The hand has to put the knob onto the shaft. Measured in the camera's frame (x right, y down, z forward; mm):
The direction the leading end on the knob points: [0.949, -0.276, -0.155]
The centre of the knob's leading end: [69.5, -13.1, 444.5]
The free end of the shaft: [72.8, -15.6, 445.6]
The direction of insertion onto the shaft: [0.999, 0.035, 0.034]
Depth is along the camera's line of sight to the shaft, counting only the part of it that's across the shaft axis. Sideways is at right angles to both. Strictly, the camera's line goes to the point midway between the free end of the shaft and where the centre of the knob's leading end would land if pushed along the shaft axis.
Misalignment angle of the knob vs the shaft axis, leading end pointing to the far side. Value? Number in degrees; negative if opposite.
-11

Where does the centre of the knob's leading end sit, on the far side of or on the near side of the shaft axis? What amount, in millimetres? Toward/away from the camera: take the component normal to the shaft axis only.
near side, 1 mm

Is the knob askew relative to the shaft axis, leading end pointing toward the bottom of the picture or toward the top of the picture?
up

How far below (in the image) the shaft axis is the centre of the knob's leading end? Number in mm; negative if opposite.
+3
